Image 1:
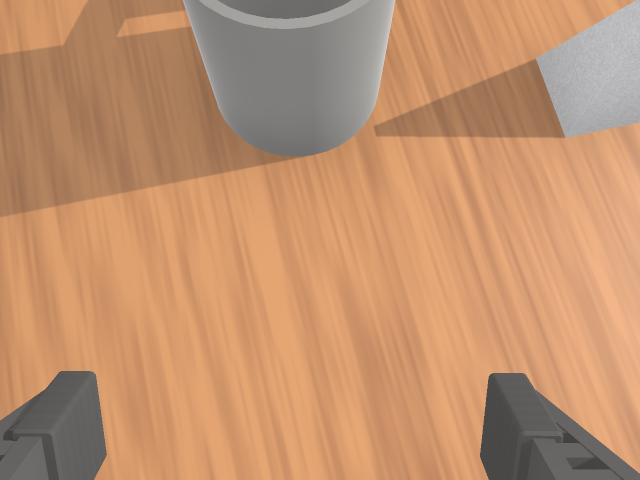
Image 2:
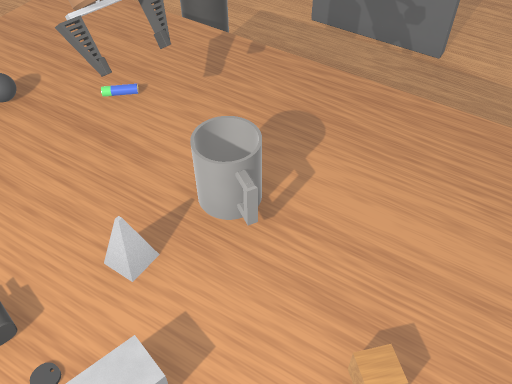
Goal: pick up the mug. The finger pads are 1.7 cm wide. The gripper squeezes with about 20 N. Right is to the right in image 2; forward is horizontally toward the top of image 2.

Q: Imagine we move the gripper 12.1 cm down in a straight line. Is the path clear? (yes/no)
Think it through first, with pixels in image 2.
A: Path of the gripper's tip: [137, 60] to [154, 139]
Height above the table: 11.6 cm to -0.5 cm
After 11.2 cm, a finger hits the table at [173, 121].
Answer: no
